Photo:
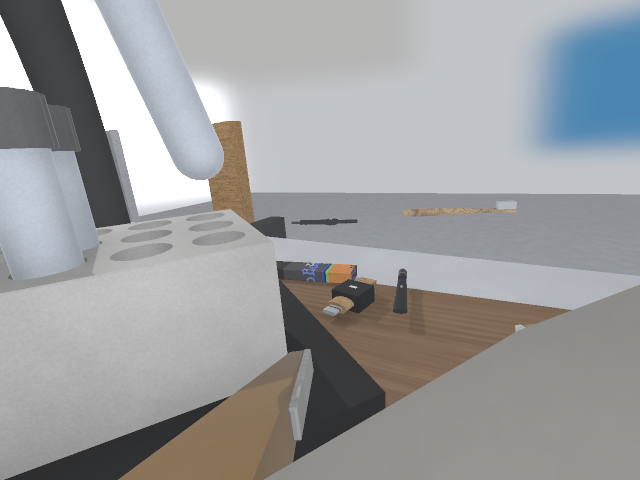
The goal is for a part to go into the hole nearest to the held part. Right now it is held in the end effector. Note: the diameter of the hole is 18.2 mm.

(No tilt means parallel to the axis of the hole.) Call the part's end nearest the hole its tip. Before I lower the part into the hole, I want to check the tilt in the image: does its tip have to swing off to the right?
No
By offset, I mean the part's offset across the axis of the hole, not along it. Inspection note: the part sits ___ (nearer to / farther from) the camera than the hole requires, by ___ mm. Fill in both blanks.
Farther from, 3 mm
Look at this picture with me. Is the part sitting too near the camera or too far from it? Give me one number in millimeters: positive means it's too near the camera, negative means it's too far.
-3 mm
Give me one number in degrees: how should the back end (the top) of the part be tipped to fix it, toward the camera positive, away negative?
+7°
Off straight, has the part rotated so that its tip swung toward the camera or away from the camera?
Toward the camera
